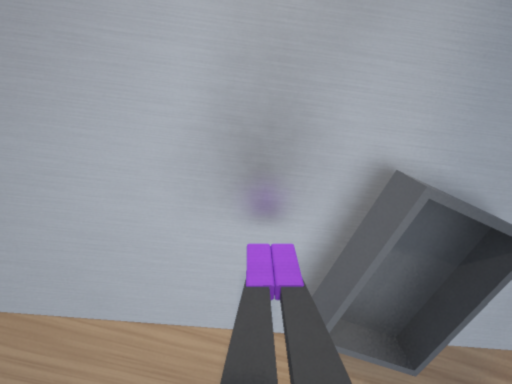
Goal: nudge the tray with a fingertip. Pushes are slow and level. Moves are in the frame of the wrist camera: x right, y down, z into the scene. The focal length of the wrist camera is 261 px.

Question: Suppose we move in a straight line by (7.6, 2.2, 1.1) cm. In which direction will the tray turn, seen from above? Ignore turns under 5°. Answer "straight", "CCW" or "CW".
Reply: straight

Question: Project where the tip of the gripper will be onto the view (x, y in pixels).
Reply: (417, 289)

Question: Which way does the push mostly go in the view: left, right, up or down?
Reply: right

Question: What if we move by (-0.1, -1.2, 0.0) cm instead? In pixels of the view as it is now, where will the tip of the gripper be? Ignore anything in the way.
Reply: (267, 225)

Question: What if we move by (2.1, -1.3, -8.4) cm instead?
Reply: (437, 291)
